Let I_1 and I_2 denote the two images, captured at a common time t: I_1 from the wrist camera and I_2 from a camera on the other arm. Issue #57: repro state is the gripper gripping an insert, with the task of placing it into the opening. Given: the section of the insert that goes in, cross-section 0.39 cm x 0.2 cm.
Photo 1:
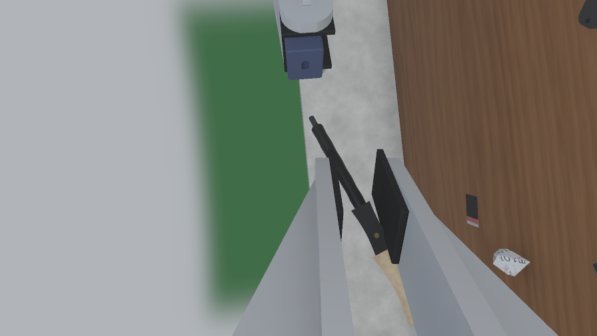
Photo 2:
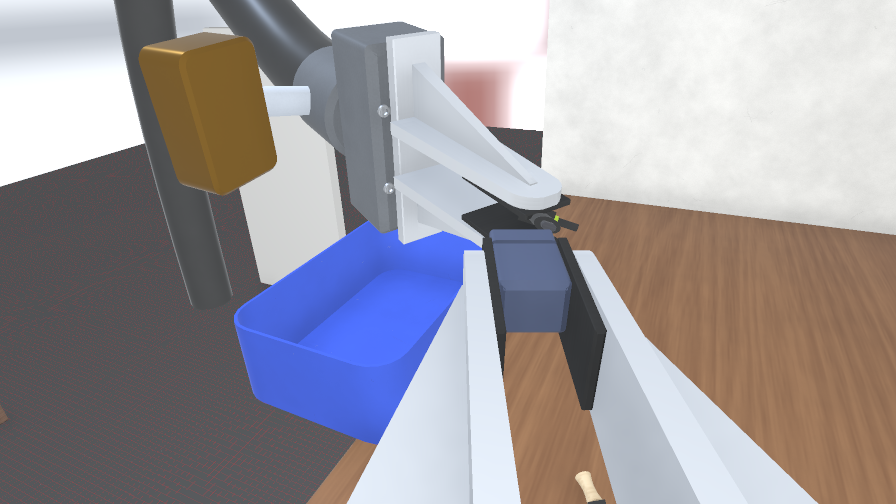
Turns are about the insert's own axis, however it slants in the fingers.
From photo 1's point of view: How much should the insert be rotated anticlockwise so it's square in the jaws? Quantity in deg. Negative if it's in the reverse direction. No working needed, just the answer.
-16

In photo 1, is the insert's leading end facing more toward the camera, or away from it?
Away

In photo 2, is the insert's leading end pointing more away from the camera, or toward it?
Toward

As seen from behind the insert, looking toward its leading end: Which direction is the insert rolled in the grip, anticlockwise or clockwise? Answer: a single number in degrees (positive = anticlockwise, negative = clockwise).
+16
